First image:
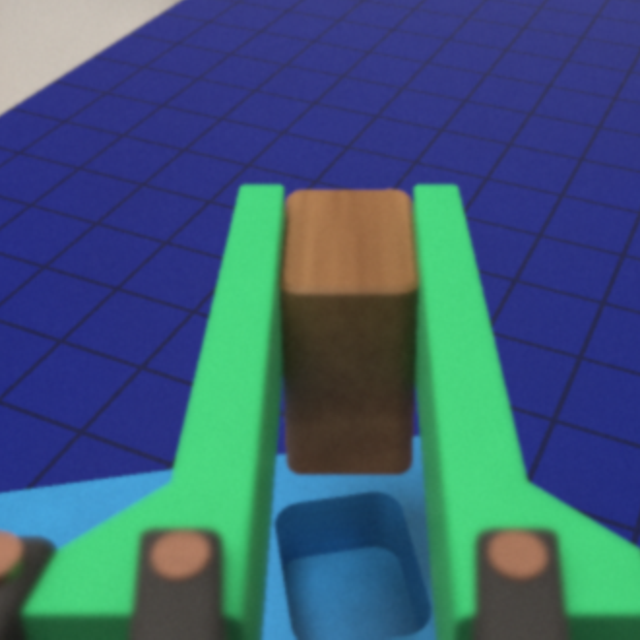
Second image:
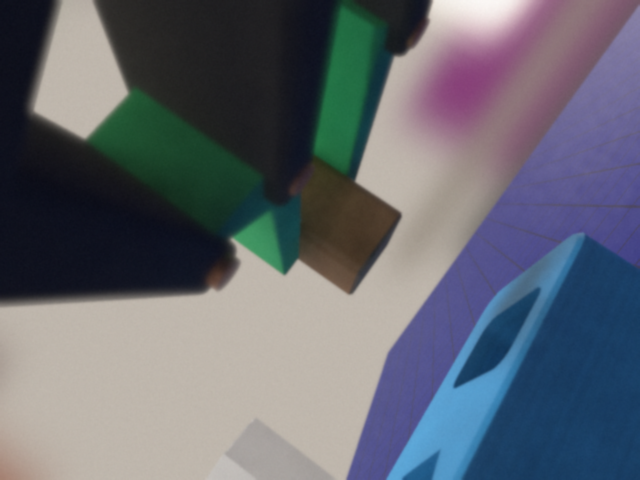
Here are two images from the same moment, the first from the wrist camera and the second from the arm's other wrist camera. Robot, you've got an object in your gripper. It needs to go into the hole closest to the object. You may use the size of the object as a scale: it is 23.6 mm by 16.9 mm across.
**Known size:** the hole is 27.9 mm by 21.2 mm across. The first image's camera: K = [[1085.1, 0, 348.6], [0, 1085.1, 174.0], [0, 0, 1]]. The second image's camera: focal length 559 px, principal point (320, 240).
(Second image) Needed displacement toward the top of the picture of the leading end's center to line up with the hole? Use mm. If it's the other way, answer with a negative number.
0.0
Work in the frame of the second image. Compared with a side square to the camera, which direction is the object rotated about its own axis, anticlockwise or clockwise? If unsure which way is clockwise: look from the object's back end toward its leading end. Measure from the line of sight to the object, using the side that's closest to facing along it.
Anticlockwise
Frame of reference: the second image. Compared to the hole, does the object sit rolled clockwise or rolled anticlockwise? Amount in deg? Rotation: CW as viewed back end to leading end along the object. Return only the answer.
11 degrees clockwise
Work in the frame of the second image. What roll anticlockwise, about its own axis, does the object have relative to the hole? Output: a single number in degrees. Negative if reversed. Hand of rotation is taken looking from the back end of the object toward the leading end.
-11
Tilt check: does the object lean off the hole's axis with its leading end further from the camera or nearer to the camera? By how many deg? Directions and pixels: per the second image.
1 degree nearer
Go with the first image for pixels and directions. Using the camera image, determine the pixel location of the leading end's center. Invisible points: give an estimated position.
(349, 417)
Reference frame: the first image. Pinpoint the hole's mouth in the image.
(349, 564)
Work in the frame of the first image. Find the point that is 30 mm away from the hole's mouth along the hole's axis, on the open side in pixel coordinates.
(349, 421)
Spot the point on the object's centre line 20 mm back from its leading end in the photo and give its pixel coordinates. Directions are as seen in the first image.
(349, 302)
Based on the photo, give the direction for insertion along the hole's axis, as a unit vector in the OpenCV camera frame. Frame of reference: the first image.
[0.00, 0.86, 0.51]
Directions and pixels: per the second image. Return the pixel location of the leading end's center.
(375, 257)
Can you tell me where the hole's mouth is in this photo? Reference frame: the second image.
(494, 340)
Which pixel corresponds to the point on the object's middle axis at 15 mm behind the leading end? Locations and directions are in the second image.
(320, 220)
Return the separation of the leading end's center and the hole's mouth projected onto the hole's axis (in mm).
30.9
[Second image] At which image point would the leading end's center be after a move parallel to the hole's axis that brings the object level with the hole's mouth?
(494, 340)
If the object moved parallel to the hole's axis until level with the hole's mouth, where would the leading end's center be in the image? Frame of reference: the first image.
(349, 564)
